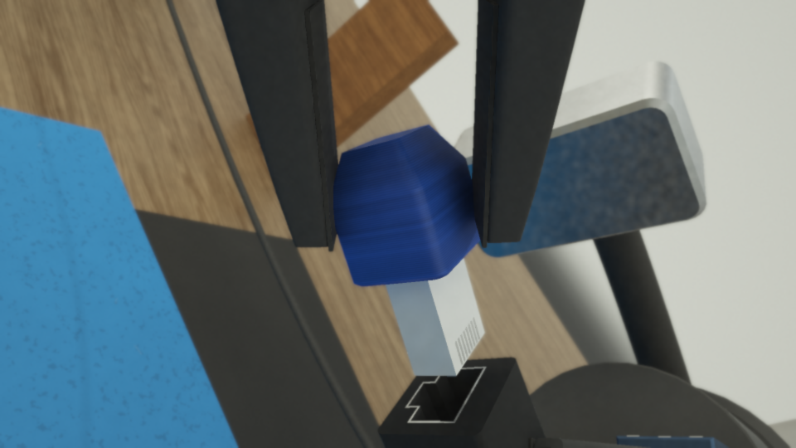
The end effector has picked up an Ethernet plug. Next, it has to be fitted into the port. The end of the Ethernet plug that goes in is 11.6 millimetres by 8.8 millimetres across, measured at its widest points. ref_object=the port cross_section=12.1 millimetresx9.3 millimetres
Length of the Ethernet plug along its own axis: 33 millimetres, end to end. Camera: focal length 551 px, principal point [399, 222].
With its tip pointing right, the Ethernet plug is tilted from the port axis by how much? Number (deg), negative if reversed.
-5.0
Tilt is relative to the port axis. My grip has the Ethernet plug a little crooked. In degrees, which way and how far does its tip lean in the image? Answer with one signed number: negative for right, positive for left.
5.0°
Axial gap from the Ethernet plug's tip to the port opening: 0.0053 m
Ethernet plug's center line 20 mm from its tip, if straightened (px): [401, 231]
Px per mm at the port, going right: 6.8
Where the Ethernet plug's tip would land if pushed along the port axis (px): [463, 385]
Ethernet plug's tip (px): [451, 354]
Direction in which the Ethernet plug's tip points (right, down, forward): [0.29, 0.93, 0.21]
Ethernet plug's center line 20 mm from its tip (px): [413, 227]
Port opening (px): [448, 393]
